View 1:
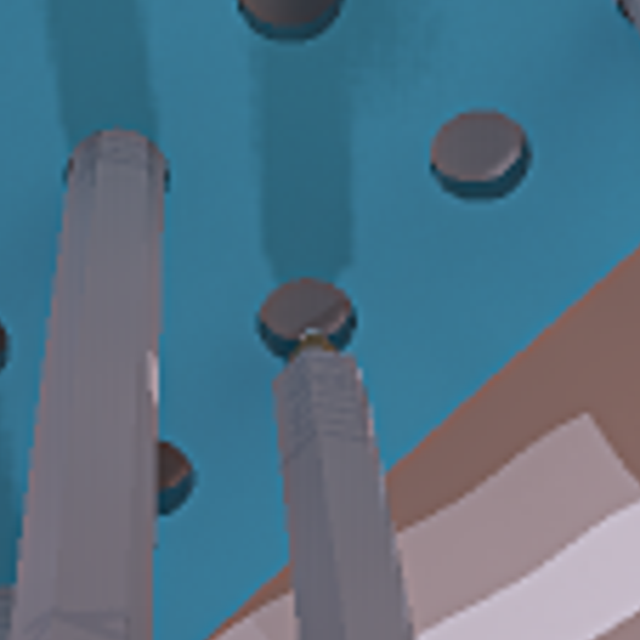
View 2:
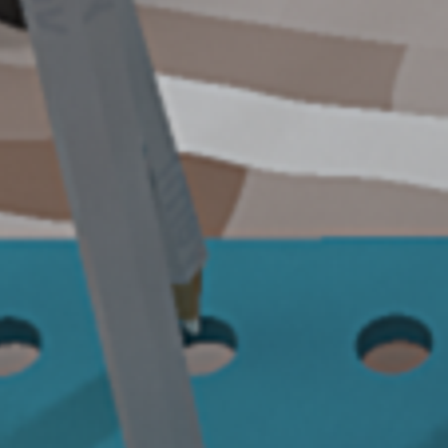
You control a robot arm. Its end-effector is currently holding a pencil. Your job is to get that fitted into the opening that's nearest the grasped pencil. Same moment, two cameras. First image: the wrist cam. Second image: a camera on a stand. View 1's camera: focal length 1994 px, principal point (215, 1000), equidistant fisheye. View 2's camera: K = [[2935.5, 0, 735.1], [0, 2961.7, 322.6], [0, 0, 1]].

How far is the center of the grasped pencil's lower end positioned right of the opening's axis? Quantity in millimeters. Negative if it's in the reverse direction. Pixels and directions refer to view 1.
0.3

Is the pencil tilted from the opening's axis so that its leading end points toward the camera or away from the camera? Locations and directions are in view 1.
Away

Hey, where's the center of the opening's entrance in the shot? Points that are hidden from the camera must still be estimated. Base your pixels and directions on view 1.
(306, 322)

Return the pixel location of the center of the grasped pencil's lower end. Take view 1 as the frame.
(311, 331)

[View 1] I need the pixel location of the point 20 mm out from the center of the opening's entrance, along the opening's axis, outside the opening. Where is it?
(317, 423)

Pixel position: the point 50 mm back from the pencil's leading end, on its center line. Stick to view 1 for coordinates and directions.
(351, 595)

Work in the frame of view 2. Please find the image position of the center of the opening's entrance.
(198, 345)

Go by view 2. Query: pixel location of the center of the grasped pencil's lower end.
(194, 331)

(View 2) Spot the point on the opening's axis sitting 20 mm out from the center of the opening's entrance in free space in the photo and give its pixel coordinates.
(175, 229)

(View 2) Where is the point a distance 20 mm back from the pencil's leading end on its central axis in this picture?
(159, 220)

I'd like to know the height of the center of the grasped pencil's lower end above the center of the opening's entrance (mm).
2.2 mm

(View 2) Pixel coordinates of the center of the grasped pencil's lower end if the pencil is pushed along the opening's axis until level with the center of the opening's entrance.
(196, 343)

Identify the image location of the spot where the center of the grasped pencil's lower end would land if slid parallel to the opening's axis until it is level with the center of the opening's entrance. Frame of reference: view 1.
(310, 321)

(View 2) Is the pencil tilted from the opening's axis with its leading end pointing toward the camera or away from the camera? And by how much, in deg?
Away, 2 degrees
